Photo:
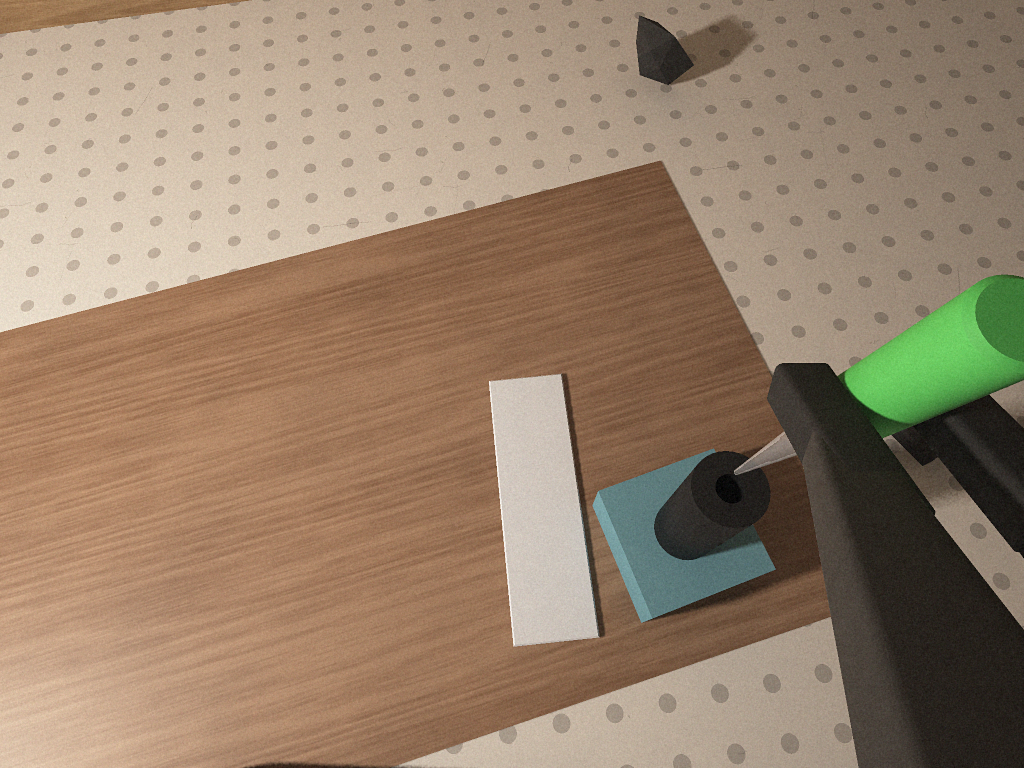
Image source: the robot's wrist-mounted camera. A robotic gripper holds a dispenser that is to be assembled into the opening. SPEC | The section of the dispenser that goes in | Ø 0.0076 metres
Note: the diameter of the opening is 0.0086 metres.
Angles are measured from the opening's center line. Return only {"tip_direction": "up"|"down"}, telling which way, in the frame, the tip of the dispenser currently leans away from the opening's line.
{"tip_direction": "up"}
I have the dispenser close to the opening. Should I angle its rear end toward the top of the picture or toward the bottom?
Top
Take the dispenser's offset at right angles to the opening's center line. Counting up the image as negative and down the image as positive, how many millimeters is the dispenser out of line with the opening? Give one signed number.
-3 mm
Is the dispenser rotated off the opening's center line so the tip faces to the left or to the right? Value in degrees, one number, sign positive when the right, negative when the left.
0
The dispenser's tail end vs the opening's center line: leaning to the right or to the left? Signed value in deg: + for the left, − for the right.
0
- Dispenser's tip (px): (736, 472)
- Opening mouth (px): (730, 488)
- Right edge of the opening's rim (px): (745, 488)
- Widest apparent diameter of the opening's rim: 32 px
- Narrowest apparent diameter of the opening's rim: 28 px
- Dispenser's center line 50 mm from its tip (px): (813, 431)
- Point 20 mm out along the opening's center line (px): (752, 469)
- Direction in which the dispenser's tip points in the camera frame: [0.02, 0.30, 0.95]
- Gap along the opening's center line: 8 mm
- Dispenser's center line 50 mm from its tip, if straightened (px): (807, 405)
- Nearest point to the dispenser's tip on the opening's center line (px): (738, 481)
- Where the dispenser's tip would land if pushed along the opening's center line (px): (728, 479)
